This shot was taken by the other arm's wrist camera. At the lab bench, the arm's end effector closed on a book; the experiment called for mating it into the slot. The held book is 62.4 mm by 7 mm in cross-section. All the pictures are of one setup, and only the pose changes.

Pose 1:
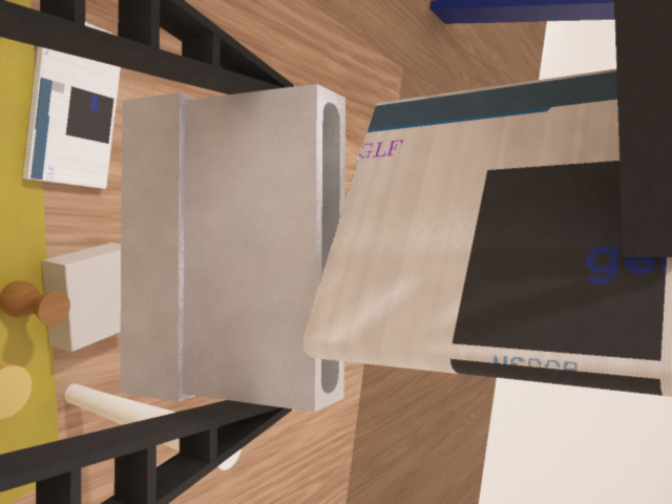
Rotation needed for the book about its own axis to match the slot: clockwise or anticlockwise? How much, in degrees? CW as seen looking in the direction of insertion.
anticlockwise, 29°

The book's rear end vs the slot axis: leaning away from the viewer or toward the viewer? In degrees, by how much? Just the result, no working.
toward, 6°

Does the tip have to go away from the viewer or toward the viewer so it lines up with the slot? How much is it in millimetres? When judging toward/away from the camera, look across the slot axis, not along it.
0 mm

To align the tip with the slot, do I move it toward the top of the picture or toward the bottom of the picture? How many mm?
down, 6 mm

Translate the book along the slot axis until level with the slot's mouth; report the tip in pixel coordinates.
[331, 221]

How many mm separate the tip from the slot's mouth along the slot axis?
4 mm

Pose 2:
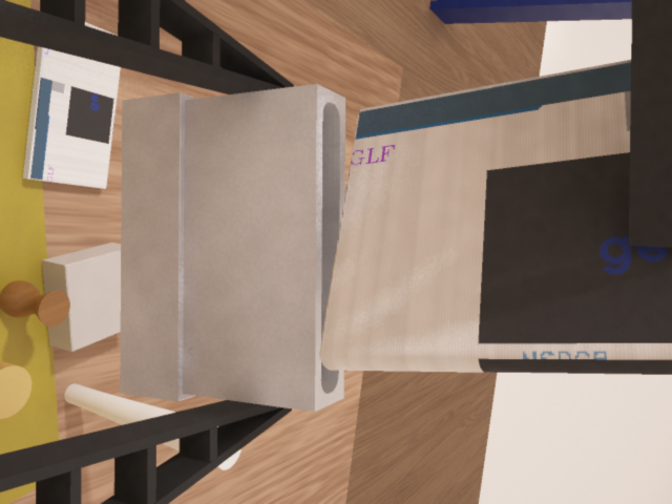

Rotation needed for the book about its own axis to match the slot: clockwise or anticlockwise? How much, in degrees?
anticlockwise, 27°

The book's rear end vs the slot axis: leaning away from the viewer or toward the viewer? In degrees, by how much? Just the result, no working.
0°

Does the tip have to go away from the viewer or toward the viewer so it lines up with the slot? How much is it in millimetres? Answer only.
0 mm

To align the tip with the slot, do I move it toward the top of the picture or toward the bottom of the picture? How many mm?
down, 4 mm

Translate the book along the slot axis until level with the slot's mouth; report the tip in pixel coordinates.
[331, 229]

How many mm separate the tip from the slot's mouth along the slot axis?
4 mm

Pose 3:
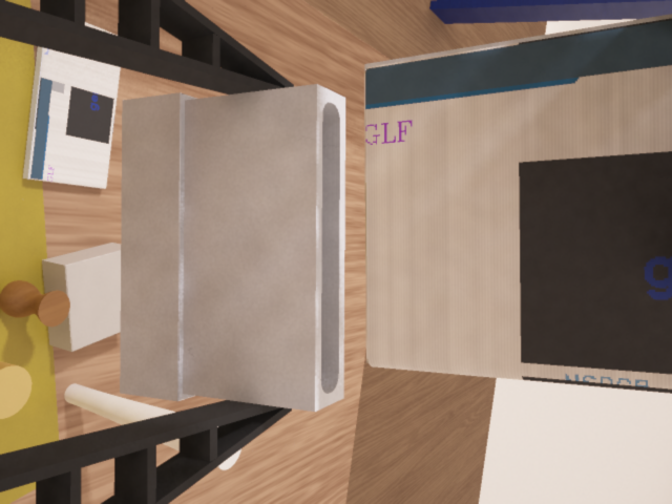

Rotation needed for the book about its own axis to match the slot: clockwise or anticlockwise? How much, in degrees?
0°

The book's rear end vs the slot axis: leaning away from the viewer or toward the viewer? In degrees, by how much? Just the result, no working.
toward, 2°

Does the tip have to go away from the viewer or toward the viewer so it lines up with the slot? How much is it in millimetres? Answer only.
away, 3 mm

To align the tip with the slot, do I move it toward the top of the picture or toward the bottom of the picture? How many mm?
down, 7 mm

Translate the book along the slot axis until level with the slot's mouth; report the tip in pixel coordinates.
[324, 217]

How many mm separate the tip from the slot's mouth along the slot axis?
11 mm

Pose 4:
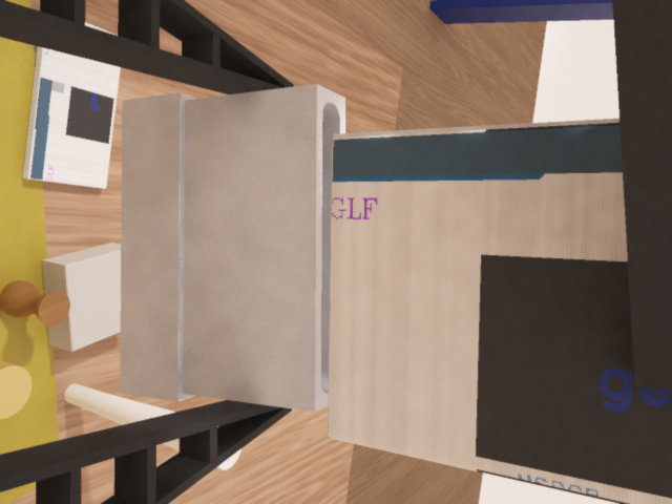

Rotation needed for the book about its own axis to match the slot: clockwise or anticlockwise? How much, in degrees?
clockwise, 3°

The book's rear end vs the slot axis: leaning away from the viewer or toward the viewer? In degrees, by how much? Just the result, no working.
toward, 4°

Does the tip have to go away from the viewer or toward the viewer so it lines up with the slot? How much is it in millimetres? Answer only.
away, 8 mm

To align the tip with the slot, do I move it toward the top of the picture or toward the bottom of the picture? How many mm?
up, 9 mm

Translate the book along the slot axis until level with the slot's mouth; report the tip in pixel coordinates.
[313, 287]

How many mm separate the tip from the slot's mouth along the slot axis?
6 mm
